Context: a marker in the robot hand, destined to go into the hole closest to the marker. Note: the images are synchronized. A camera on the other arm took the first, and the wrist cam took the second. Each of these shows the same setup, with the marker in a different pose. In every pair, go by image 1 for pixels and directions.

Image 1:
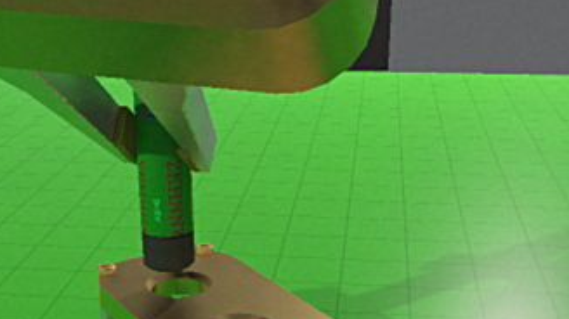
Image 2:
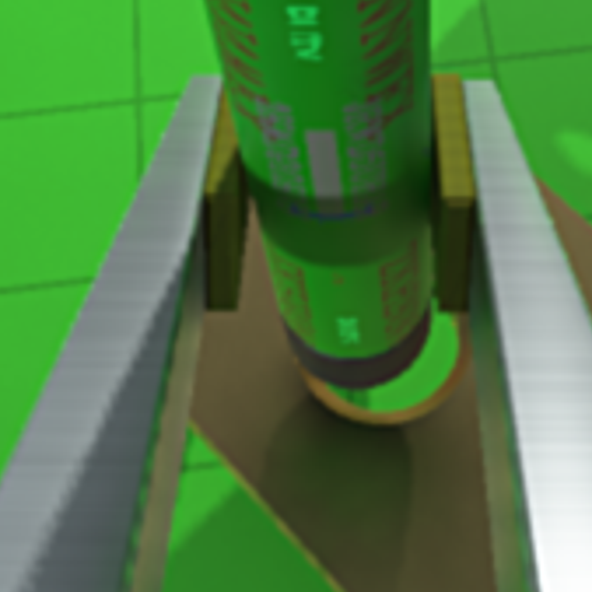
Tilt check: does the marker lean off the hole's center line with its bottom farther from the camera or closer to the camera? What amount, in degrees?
0°
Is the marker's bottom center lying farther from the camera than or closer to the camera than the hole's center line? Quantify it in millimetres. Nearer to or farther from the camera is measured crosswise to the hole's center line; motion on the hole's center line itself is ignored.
0.1 mm closer
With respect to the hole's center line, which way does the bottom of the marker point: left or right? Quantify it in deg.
1° right
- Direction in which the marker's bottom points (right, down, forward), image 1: [0.02, 0.93, 0.37]

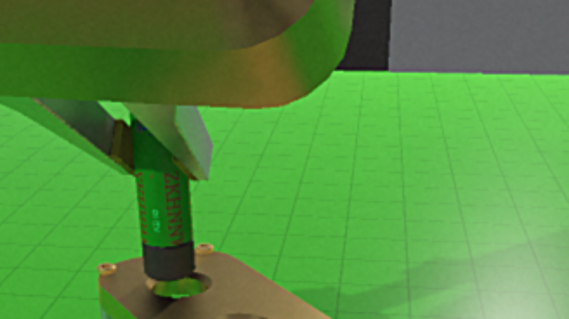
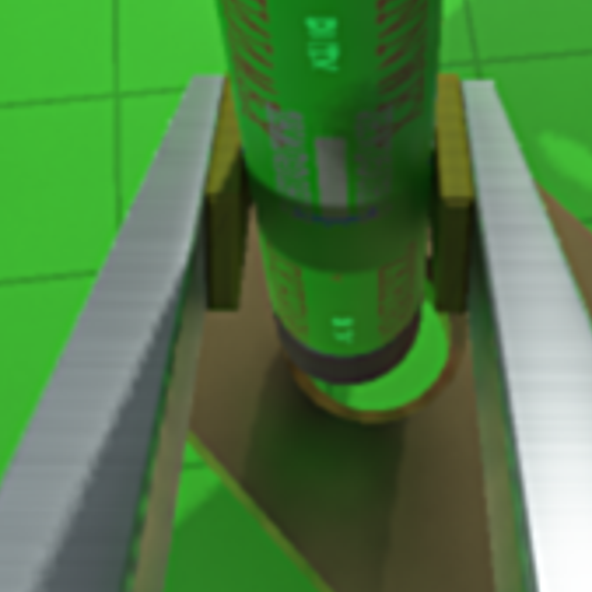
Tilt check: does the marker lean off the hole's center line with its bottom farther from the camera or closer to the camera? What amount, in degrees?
1° farther
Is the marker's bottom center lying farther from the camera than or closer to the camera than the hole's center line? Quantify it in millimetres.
1.0 mm farther
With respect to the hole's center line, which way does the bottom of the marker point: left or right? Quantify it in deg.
2° right
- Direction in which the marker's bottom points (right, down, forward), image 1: [0.05, 0.92, 0.39]

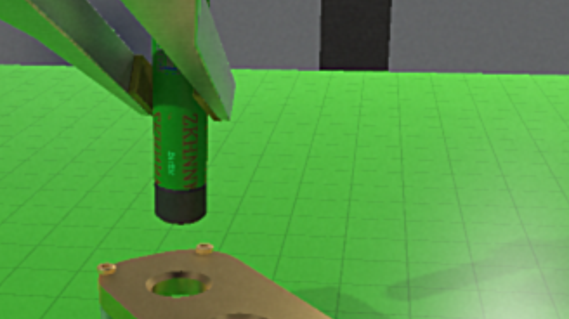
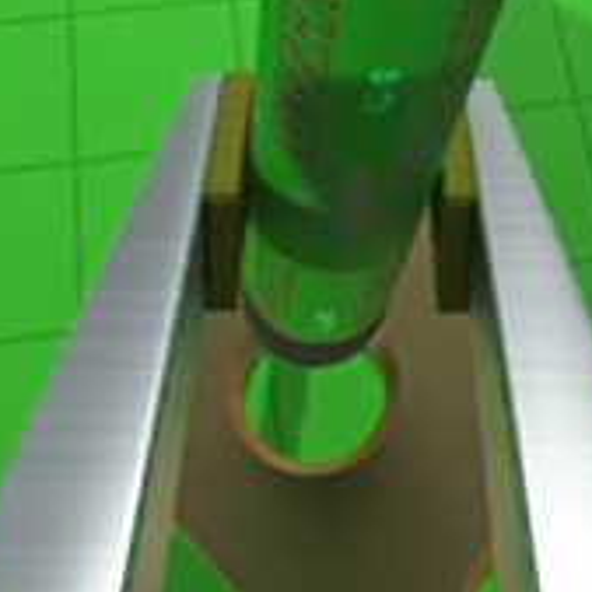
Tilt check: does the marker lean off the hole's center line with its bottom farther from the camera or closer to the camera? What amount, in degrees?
6° farther
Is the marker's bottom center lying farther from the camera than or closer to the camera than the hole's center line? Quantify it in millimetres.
2.6 mm farther
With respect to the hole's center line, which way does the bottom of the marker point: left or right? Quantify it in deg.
2° left
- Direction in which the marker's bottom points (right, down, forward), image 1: [-0.03, 0.88, 0.47]

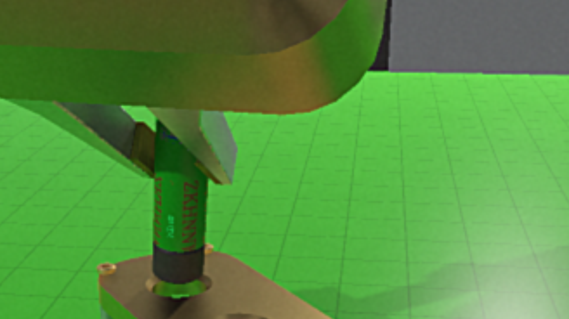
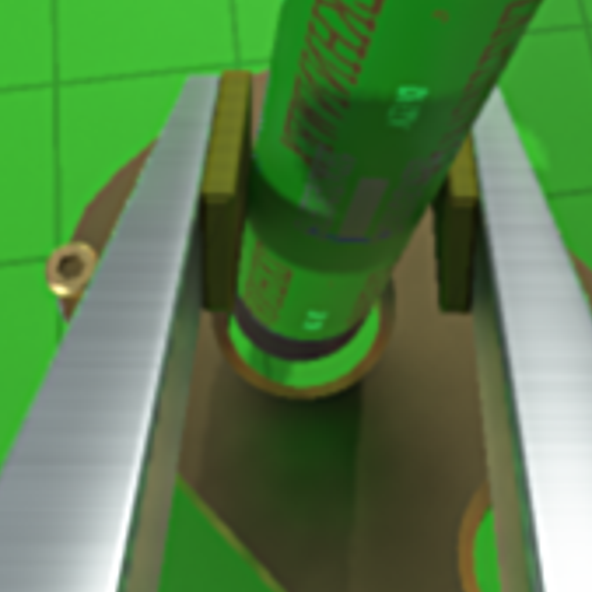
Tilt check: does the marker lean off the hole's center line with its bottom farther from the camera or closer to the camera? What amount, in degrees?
8° farther
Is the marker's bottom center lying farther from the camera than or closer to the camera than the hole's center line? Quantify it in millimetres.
0.5 mm farther
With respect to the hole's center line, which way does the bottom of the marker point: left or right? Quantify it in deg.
3° left
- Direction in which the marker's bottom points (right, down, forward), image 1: [-0.06, 0.86, 0.50]

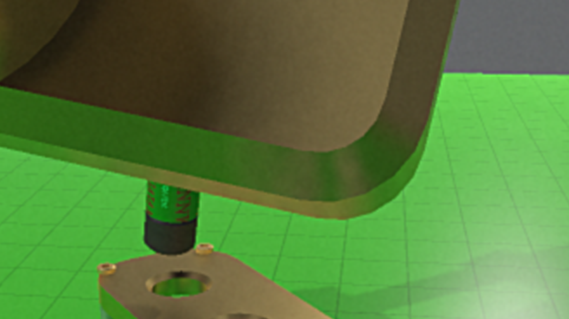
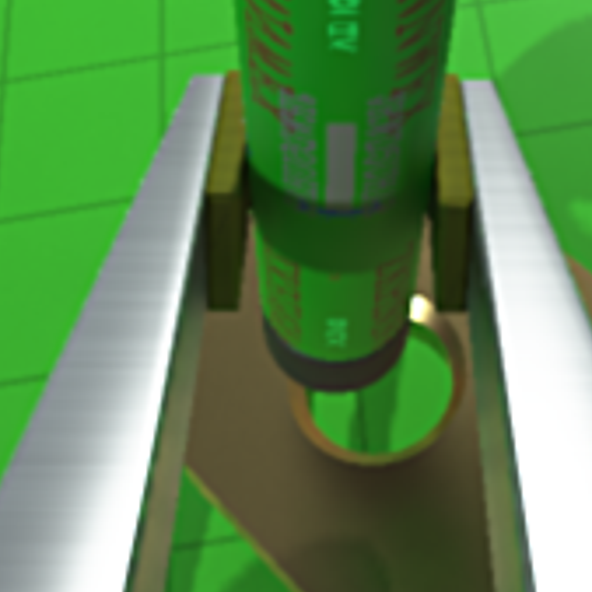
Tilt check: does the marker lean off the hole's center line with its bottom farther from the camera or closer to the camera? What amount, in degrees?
10° farther
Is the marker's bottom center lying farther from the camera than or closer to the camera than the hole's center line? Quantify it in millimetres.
0.9 mm farther
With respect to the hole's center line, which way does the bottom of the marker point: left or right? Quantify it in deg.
6° left
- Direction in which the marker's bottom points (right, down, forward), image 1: [-0.11, 0.85, 0.51]
